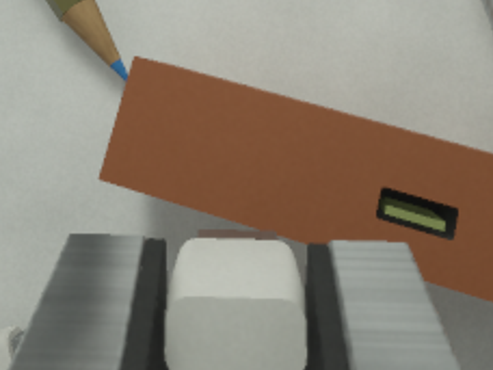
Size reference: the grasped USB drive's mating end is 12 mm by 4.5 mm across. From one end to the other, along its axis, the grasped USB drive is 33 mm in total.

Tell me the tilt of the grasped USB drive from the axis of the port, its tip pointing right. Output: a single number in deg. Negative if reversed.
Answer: -3.9

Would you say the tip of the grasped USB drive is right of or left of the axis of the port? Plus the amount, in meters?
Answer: left, 0.0288 m

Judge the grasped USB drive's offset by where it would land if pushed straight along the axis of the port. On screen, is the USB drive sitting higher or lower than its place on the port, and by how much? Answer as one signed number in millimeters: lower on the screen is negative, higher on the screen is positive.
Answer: -3.3 mm

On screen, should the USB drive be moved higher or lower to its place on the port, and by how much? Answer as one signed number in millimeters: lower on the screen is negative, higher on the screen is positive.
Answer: +3.3 mm

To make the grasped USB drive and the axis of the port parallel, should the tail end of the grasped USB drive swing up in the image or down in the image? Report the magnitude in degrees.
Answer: up, 2.9 deg

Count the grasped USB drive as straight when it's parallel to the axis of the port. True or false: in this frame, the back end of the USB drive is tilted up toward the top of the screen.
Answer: False

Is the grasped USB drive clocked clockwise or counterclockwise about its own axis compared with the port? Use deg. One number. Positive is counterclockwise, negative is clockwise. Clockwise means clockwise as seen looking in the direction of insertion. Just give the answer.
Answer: 14.0
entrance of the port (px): [417, 213]
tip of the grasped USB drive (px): [236, 245]
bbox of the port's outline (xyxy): [375, 185, 459, 241]
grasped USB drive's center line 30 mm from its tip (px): [235, 328]
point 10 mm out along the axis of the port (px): [430, 225]

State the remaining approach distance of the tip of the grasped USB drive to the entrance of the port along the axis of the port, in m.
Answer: Hard to tell when looking along the axis: probably 0.0000 to 0.0120 m. A side view would help.
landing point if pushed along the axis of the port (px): [240, 231]
